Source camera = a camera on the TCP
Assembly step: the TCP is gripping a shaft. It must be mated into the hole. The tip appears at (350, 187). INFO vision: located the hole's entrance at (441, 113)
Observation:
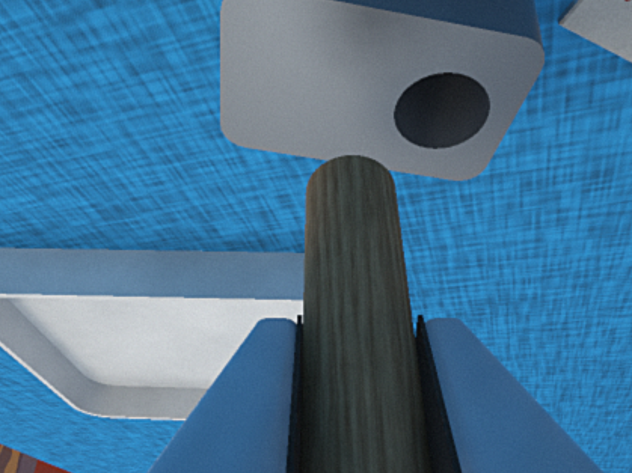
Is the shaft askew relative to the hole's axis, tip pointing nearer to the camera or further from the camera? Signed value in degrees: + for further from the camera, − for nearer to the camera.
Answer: +10
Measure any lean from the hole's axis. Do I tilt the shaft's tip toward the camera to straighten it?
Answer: Yes.
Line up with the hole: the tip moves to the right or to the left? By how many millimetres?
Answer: 18.8 mm right
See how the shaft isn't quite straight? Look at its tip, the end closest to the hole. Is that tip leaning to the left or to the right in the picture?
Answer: Left
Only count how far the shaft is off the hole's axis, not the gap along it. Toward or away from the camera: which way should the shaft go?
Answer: Away from the camera
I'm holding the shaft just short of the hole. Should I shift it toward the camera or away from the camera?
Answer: I should shift it away from the camera.
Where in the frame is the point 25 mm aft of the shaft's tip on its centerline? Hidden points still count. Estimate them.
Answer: (355, 280)
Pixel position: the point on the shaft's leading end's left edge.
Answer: (316, 190)
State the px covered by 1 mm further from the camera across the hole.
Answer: 3.7
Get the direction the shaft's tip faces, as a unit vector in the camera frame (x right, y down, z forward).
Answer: [-0.01, -0.79, 0.61]
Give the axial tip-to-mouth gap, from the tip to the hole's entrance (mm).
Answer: 26.0
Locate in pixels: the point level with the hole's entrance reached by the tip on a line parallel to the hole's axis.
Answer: (354, 94)
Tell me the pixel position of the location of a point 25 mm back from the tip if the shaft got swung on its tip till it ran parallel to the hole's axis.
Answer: (345, 296)
